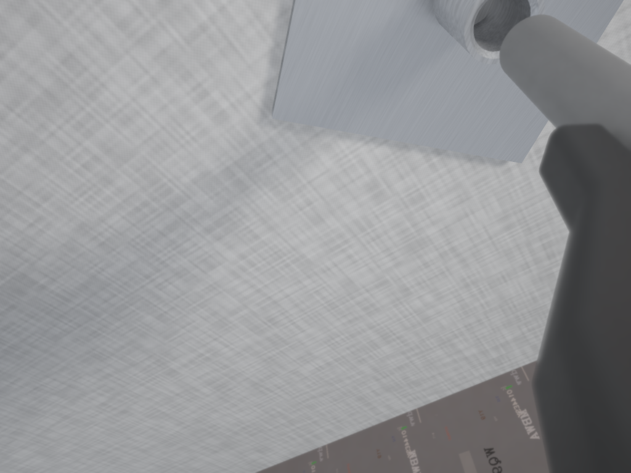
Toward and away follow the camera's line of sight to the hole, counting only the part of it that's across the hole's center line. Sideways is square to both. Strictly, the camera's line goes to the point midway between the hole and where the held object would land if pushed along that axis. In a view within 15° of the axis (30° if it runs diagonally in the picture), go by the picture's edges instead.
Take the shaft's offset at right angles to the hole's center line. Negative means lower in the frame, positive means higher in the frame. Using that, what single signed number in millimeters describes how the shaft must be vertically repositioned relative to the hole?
+0.8 mm
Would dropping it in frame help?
No
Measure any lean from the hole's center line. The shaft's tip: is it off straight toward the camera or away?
Away, by 6°.
